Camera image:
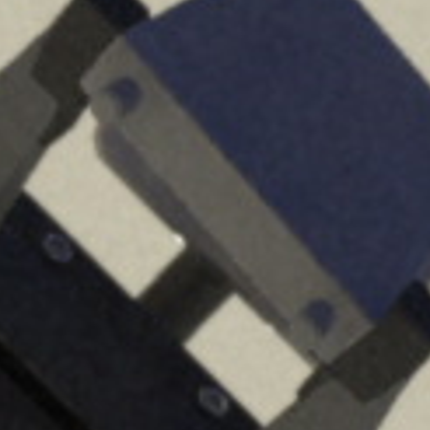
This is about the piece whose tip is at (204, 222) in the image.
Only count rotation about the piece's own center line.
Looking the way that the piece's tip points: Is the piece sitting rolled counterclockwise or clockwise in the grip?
Counterclockwise
